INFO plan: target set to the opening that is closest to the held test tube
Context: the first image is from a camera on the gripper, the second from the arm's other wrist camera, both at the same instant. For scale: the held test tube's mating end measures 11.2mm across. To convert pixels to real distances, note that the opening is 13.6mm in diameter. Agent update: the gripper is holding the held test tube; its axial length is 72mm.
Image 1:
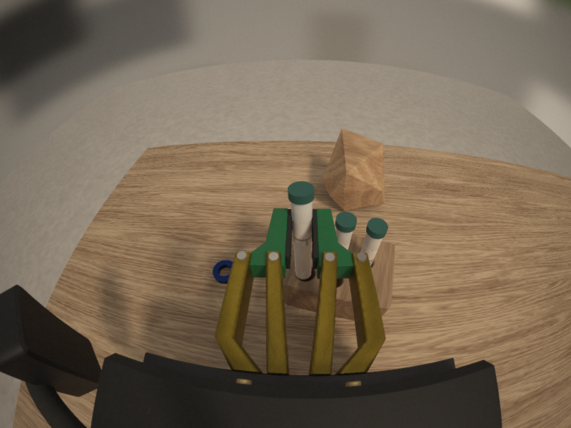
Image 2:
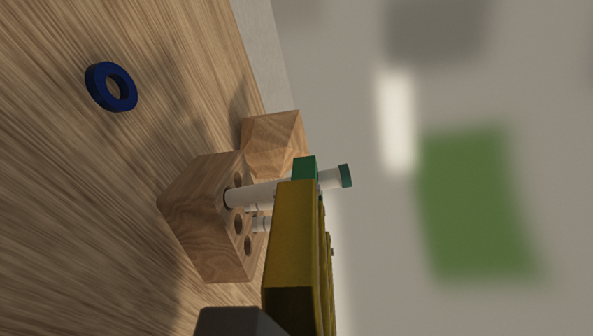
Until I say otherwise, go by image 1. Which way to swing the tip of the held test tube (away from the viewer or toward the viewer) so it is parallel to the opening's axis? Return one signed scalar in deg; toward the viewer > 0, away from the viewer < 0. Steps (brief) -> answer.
If it were straight, the held test tube would be seen about 30° from end-on
It's seen about 35° from end-on
Its back end leans 35 - 30 = 5° away from the viewer, so its tip points toward the viewer
So: -5

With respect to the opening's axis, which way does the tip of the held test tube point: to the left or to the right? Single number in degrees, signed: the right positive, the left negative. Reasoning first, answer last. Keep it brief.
Tip at (303, 273)
50 mm back along its center line: (302, 221)
If it were straight, that would be at (304, 227)
The difference has a component of 2.7 px to the left
At about 1.82 px/mm, that's 2.7 / 1.82 = 1.5 mm
Its back end leans asin(1.5 / 50) = 2° that way, so its tip points to the right
So: 2

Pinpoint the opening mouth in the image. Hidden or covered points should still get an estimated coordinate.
(305, 272)

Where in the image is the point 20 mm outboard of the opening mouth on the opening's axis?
(306, 256)

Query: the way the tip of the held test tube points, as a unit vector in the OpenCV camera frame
[0.06, 0.76, 0.65]

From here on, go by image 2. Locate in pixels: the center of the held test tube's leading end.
(228, 199)

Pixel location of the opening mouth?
(229, 199)

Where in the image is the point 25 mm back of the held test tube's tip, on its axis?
(268, 191)

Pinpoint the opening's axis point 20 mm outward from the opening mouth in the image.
(260, 195)

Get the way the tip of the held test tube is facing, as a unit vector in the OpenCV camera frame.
[-0.97, 0.20, 0.12]

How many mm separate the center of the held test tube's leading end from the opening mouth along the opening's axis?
0.6 mm

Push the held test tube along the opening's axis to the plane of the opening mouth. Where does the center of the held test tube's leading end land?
(227, 199)

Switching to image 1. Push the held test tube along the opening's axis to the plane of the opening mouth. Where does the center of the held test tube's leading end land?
(303, 273)

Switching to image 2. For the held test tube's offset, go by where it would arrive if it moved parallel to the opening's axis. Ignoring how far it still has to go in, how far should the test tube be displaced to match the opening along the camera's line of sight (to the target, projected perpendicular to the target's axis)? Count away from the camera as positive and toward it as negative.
+2.1 mm
